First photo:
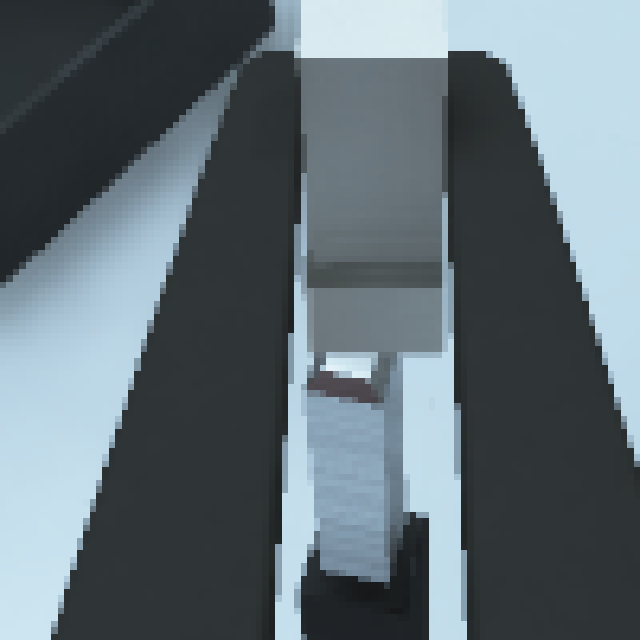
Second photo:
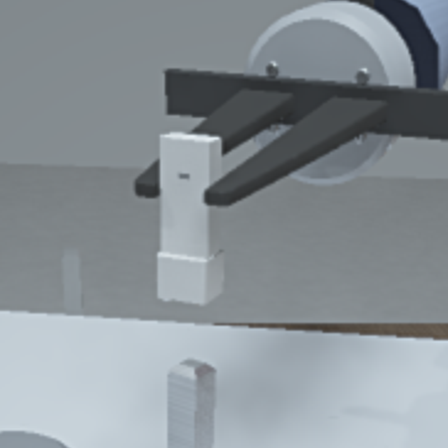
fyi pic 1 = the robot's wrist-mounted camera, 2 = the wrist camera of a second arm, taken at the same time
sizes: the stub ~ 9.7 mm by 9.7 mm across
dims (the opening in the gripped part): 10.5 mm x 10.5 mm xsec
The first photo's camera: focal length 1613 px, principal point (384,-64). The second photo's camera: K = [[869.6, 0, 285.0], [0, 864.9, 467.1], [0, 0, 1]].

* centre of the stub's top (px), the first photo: (352,355)
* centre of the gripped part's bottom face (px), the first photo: (376,302)
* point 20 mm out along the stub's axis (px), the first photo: (345,247)
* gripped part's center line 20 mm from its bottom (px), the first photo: (374,181)
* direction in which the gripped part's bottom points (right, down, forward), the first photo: [0.00, 0.76, 0.65]
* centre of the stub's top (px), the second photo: (192,363)
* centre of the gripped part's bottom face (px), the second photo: (190,295)
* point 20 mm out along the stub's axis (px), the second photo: (193,295)
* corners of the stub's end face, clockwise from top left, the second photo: (178,363), (190,358), (206,363), (194,368)
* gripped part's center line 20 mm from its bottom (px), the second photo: (190,222)
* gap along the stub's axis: 17.8 mm
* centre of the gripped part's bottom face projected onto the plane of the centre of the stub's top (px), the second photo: (189,354)
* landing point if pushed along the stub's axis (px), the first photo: (380,396)
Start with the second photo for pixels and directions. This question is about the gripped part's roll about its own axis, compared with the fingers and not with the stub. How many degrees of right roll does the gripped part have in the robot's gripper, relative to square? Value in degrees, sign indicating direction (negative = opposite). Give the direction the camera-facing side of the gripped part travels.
+0.1
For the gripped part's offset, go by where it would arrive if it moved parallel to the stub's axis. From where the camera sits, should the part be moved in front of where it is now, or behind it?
in front
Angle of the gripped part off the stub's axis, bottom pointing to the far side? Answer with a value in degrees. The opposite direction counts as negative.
-0.7
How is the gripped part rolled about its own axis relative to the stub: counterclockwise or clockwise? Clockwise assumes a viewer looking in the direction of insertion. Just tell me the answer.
counterclockwise
